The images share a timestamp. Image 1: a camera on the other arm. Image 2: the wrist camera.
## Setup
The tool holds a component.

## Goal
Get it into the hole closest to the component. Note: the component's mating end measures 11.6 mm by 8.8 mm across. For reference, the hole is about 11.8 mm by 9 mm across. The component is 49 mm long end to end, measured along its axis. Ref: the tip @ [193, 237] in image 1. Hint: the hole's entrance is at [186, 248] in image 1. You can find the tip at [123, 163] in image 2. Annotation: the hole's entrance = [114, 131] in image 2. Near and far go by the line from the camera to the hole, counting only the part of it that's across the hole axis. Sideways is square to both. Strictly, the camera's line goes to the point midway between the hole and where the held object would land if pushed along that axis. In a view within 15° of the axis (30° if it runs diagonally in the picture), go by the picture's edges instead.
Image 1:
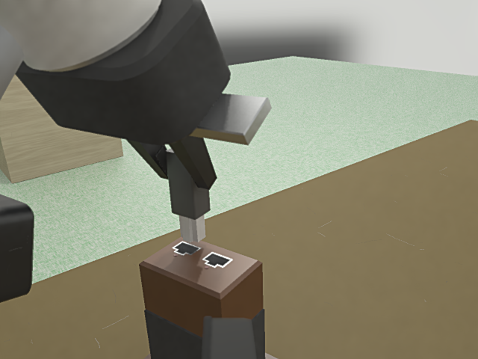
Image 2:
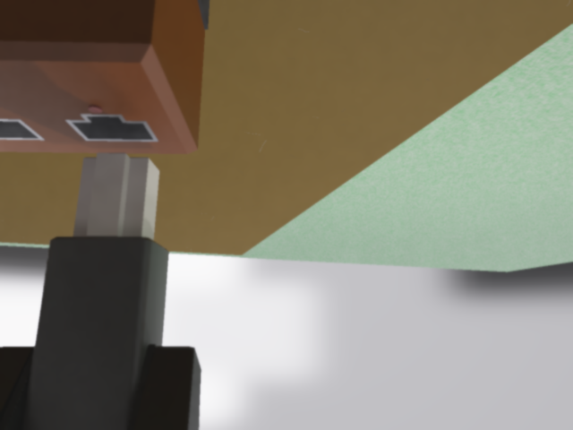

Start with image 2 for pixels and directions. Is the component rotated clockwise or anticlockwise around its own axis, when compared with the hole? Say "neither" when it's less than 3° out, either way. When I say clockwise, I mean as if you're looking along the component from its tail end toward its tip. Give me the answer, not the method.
neither

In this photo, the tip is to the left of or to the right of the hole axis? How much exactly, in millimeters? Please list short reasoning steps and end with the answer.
Tip at [123, 163], hole at [114, 131]
Gap along the axis ≈ 3.8 mm
Pushed straight in, it lands at [125, 144]
Its miss has a component of 12.1 px to the right
Scale that way ≈ 5.96 px/mm
Offset = 12.1 / 5.96 = 2.0 mm
So: Right, 2.0 mm

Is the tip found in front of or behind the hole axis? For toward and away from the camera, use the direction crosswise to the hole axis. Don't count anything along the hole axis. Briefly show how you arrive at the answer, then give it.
Image 2: tip at [123, 163], hole at [114, 131]
Image 1: tip at [193, 237], hole at [186, 248]
Let g be the gap along the axis, d the offset away from image 2's camera, and s the offset to the right in image 2
s ≈ 2.0 mm
In image 2 it looks 5.6 mm out along the axis: 0.92 g + 0.39 d - 0.01 s = 5.6
In image 1 it looks 4.1 mm across the axis (right is positive): 0.91 d - 0.42 s = 4.1
Solving: g = 3.8 mm, d = 5.4 mm
So: Behind
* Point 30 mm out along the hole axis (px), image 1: [181, 196]
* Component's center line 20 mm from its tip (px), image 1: [190, 203]
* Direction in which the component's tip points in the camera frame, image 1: [0.04, 0.92, 0.38]
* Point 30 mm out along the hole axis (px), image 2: [93, 307]
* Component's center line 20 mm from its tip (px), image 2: [111, 272]
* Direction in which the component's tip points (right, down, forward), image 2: [0.00, -0.96, 0.27]
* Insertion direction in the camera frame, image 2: [0.00, -0.96, 0.27]
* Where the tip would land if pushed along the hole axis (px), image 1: [193, 243]

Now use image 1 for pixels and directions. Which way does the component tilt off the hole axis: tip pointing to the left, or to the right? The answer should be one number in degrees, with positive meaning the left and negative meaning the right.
0
